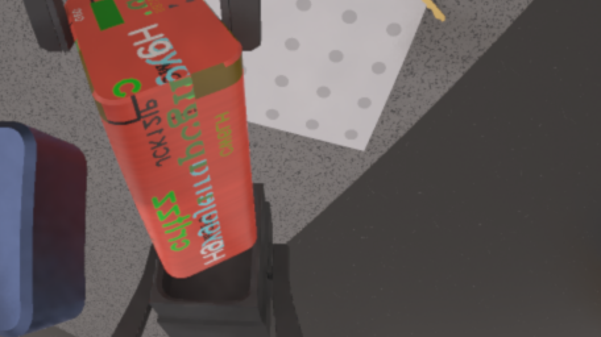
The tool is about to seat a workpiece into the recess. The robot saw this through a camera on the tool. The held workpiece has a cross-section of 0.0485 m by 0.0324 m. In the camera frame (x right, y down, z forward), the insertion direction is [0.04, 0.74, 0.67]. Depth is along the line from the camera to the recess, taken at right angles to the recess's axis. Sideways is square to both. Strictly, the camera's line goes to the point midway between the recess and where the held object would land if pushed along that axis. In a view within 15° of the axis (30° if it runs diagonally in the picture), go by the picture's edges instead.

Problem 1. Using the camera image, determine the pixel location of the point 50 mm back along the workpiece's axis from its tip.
(161, 105)
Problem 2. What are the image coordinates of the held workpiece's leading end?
(188, 208)
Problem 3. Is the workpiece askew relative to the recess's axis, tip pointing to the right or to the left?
left
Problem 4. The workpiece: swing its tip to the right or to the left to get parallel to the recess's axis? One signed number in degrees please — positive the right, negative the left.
2.5
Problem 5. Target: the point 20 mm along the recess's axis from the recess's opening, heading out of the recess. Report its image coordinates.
(199, 212)
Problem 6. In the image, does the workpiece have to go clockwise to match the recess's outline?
Yes.
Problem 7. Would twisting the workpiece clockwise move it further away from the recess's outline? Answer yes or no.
No
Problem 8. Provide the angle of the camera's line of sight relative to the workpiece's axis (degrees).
34.0°
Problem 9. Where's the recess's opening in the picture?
(209, 239)
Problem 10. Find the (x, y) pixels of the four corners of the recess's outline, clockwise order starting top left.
(176, 188), (255, 188), (249, 299), (158, 295)
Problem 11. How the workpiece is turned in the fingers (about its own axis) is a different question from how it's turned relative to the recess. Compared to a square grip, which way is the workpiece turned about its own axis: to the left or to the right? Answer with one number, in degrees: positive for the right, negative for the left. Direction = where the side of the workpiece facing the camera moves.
30.6
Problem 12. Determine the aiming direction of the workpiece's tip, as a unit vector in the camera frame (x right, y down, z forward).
[-0.01, 0.74, 0.68]
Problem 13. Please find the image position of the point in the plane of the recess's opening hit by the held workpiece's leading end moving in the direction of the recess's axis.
(202, 243)
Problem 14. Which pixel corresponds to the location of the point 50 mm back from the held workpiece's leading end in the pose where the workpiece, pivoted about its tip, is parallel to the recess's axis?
(152, 104)
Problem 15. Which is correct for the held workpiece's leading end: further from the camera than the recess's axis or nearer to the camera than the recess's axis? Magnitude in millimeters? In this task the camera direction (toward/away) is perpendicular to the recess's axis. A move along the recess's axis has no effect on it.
nearer, 1 mm
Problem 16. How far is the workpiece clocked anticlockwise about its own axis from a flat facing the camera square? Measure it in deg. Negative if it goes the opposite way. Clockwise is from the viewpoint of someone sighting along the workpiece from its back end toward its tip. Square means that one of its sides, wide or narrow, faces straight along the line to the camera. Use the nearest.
9.6
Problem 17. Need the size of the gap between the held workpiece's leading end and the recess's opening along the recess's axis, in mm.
25 mm
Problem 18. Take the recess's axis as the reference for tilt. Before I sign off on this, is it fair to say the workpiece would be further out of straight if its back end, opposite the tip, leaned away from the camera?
No
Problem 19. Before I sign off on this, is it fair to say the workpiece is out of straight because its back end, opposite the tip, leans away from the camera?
No
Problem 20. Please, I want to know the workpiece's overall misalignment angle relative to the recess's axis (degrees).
3.1°
